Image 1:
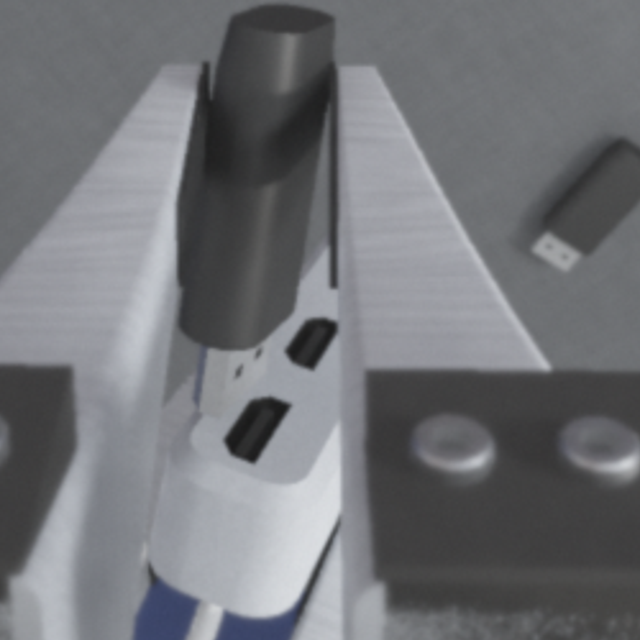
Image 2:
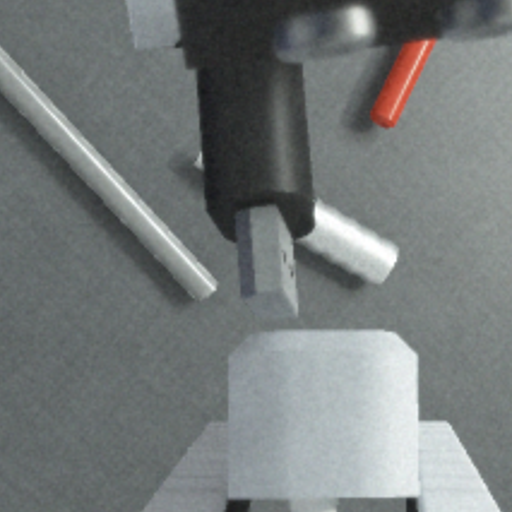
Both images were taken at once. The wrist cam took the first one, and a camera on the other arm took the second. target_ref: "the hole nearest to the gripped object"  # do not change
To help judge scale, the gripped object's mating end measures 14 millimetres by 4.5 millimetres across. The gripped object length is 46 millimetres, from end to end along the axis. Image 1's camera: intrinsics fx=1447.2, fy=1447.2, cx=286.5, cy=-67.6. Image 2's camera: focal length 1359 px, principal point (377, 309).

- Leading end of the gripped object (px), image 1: (226, 390)
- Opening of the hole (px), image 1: (255, 426)
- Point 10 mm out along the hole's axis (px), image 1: (272, 352)
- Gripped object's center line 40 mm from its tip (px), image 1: (276, 67)
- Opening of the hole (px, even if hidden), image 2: (312, 339)
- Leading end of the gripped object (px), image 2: (269, 306)
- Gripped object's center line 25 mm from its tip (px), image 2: (251, 78)
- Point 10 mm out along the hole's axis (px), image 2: (311, 244)
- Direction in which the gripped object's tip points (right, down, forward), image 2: [0.09, 0.98, -0.19]
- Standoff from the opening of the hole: 3 mm
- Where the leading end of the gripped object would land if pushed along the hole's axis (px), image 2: (269, 339)
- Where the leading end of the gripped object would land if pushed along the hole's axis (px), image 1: (220, 415)

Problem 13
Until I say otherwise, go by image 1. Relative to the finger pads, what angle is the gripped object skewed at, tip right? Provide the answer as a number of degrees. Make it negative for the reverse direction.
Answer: -9

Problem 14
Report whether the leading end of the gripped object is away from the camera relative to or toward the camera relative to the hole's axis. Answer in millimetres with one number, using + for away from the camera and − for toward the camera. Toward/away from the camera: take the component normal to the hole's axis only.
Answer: 1

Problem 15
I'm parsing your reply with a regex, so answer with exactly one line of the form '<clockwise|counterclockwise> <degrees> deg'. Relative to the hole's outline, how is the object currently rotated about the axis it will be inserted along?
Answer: clockwise 4 deg

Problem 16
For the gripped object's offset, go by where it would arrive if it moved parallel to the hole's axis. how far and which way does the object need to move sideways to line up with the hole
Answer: 4 mm right

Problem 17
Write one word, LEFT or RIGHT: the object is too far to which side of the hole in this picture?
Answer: LEFT

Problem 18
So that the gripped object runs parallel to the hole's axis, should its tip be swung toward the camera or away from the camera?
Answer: Away

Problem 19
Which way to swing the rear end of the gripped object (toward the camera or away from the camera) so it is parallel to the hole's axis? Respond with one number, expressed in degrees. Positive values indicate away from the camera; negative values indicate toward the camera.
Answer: -5

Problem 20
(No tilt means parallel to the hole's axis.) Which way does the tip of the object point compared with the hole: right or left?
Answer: Right
